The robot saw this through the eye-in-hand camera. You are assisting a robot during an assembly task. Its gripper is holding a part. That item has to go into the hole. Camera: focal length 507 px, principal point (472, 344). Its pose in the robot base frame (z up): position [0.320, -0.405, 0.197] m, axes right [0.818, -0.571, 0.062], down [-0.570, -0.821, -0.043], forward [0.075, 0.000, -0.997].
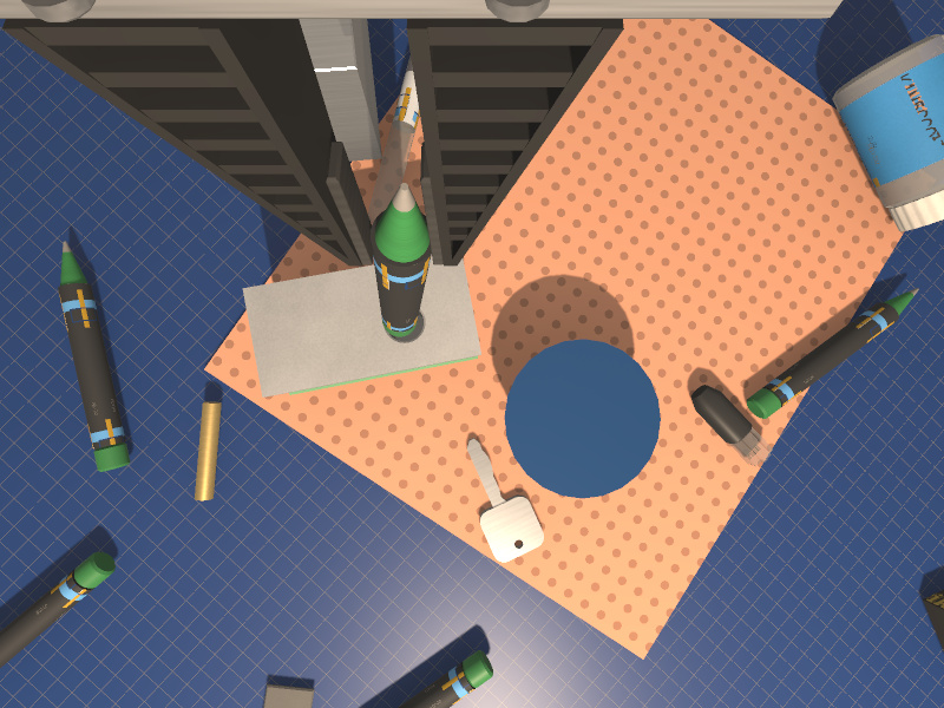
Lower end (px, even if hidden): (399, 320)
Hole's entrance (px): (404, 322)
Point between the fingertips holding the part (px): (403, 249)
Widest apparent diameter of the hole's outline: 38 px
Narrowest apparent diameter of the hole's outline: 38 px
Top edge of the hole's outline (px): (404, 303)
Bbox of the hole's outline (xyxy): [385, 303, 423, 341]
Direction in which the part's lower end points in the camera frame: [-0.15, 0.15, 0.98]
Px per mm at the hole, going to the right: 2.7

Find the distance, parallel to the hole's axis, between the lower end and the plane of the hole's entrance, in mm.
Hard to tell when looking along the axis: probably 10 to 30 mm. A side view would help.
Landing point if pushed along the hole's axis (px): (403, 324)

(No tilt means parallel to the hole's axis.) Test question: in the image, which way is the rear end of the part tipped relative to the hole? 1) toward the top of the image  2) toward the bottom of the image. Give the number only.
1

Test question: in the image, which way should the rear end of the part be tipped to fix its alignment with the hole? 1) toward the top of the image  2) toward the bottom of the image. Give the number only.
2

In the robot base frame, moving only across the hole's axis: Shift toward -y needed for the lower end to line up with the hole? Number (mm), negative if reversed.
0

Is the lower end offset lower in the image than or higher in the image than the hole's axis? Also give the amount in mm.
Lower, 1 mm

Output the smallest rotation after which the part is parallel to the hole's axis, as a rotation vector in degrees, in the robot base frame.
[2, -7, 0]

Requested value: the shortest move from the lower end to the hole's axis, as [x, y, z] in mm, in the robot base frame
[0.8, 0.3, 0.0]

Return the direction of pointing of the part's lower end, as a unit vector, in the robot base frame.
[-0.13, -0.04, -0.99]

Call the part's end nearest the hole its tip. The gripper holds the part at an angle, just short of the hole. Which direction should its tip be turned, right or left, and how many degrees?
Right, 5 degrees

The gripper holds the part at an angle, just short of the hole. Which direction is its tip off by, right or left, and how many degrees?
Left, 5 degrees
